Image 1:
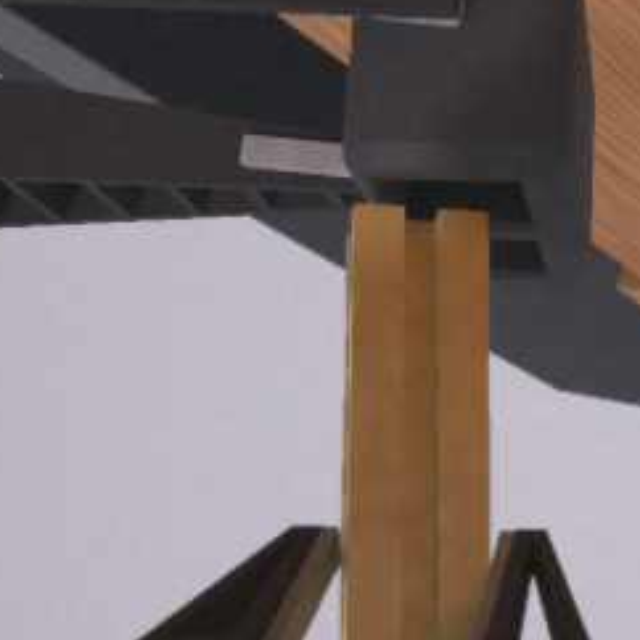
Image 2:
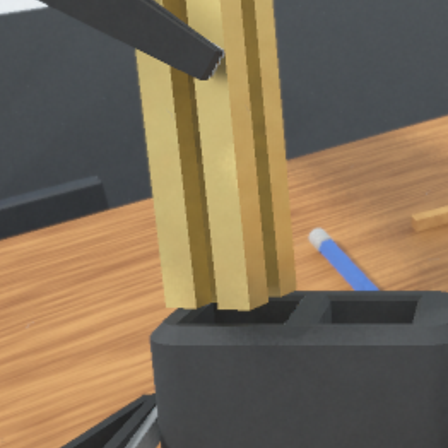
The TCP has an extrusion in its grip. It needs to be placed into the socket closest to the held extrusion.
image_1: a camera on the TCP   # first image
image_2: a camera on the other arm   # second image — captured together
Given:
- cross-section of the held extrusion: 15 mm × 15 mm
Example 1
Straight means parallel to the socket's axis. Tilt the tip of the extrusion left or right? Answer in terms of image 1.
Right
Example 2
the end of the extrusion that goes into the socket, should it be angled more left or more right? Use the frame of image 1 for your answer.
right
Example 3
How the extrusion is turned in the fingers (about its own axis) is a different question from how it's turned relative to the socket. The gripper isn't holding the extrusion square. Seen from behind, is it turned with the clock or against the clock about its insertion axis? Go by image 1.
It's turned with the clock.
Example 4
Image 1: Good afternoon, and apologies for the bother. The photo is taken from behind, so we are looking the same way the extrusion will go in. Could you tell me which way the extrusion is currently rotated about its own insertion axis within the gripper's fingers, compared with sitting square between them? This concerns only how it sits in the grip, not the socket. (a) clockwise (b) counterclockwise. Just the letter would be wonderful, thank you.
a
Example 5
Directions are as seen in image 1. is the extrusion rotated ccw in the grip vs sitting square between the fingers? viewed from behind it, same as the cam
no
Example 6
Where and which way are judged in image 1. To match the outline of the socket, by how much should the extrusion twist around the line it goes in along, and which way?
Anticlockwise, 16°.
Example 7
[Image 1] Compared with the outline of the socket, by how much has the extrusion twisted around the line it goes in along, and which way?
Clockwise, 16°.
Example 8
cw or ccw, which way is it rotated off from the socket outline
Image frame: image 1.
cw
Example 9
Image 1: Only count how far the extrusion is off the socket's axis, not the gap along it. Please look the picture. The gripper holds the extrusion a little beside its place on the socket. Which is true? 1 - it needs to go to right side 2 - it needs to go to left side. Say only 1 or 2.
1
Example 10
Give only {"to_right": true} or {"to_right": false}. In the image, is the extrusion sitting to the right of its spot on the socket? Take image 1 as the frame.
{"to_right": false}
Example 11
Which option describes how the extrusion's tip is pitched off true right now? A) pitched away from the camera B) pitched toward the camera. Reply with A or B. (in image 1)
A
